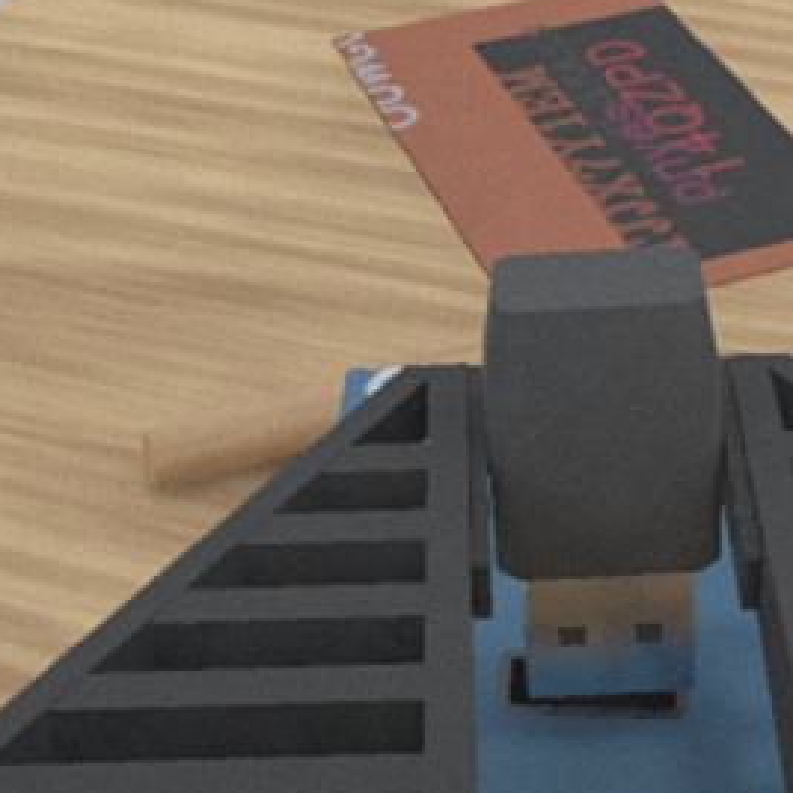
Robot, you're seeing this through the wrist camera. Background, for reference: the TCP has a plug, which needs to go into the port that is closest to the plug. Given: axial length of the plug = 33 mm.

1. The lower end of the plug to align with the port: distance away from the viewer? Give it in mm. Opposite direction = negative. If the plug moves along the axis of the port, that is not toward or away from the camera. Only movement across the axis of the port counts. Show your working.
Tip at (610, 674), port at (592, 683)
Gap along the axis ≈ 2.6 mm
Pushed straight in, it lands at (610, 700)
Its miss has a component of 16.5 px toward the viewer
Scale that way ≈ 10.07 px/mm
Offset = 16.5 / 10.07 = 1.6 mm
Answer: 1.6

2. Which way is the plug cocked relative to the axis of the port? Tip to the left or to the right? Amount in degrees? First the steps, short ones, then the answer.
Tip at (610, 674)
30 mm back along its center line: (598, 321)
If it were straight, that would be at (614, 340)
The difference has a component of 15.6 px to the left
At about 15.61 px/mm, that's 15.6 / 15.61 = 1.0 mm
Its top leans asin(1.0 / 30) = 2° that way, so its tip points to the right
Answer: 2 deg right

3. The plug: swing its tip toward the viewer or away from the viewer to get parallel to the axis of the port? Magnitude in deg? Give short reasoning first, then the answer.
If it were straight, the plug would be seen about 44° from end-on
It's seen about 48° from end-on
Its top leans 48 - 44 = 4° away from the viewer, so its tip points toward the viewer
Answer: 4 deg away

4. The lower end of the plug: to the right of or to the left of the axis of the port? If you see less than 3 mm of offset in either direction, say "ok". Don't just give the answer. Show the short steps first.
Tip at (610, 674), port at (592, 683)
Gap along the axis ≈ 2.6 mm
Pushed straight in, it lands at (610, 700)
Its miss has a component of 17.9 px to the right
Scale that way ≈ 13.73 px/mm
Offset = 17.9 / 13.73 = 1.3 mm
Answer: ok

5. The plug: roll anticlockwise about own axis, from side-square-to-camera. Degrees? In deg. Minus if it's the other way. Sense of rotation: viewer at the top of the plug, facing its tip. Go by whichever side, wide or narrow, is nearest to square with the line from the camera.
3

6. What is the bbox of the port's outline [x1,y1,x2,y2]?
[506, 657, 677, 710]

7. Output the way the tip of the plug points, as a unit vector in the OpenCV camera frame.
[0.06, 0.86, 0.51]

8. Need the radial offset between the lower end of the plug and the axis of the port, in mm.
2.1
